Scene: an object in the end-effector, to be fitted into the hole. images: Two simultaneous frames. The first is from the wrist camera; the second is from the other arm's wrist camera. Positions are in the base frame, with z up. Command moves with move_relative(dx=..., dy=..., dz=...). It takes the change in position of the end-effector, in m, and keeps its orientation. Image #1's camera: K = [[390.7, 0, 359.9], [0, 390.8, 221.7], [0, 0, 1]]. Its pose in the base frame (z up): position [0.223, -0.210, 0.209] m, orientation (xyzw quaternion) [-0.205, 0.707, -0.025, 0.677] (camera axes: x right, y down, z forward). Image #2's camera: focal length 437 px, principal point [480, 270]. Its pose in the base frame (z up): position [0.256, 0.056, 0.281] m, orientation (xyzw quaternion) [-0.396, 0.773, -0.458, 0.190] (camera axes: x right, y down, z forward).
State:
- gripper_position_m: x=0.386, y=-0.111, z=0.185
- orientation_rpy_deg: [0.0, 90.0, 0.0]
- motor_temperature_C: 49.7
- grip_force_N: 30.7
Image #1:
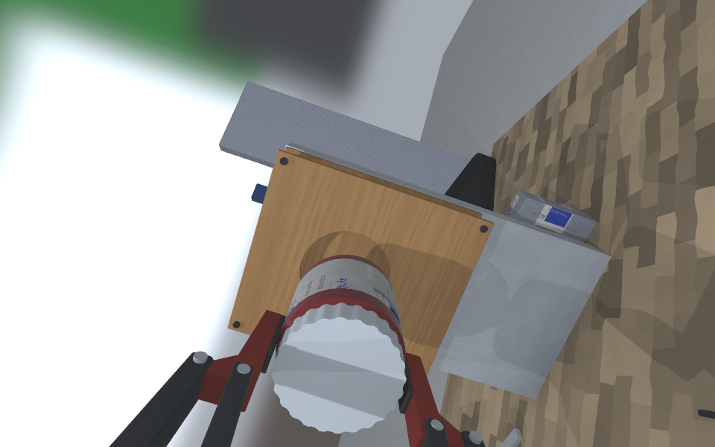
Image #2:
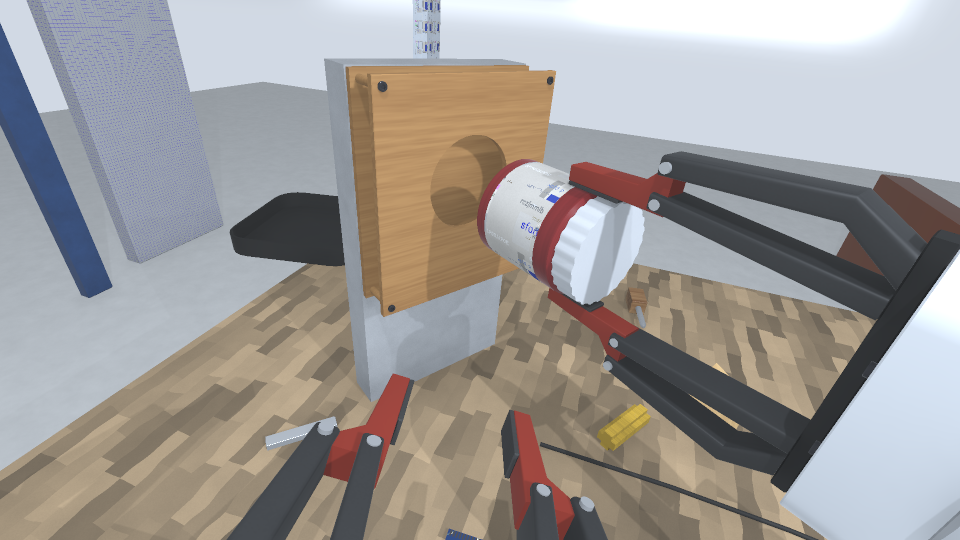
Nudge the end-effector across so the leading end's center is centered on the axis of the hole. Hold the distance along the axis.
move_relative(dx=0.000, dy=0.001, dz=0.001)
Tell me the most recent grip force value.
30.7 N
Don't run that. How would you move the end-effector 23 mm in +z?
move_relative(dx=0.000, dy=0.000, dz=0.023)
